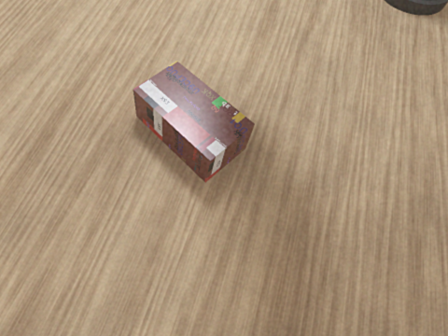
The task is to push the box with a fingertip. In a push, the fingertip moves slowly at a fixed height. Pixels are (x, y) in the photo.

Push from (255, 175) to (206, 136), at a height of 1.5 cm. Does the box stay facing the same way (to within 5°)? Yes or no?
Yes
